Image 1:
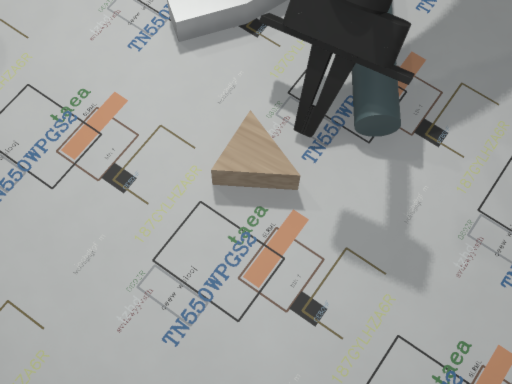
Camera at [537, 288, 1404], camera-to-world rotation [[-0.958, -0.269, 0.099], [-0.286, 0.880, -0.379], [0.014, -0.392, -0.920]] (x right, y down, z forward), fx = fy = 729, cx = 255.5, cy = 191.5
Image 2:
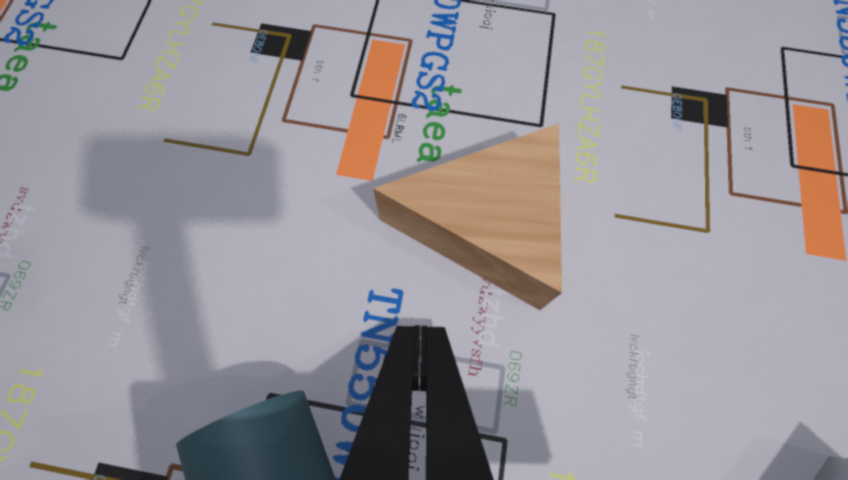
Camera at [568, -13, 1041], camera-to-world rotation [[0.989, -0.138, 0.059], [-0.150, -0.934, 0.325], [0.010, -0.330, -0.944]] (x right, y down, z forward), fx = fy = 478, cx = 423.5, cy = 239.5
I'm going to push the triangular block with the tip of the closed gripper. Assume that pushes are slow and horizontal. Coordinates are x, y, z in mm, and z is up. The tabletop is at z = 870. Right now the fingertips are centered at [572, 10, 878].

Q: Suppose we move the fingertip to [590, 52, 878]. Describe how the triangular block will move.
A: It slides, and turns clockwise by about 20° (seen from above).

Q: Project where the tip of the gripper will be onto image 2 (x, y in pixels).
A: [450, 214]

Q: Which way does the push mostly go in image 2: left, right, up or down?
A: up
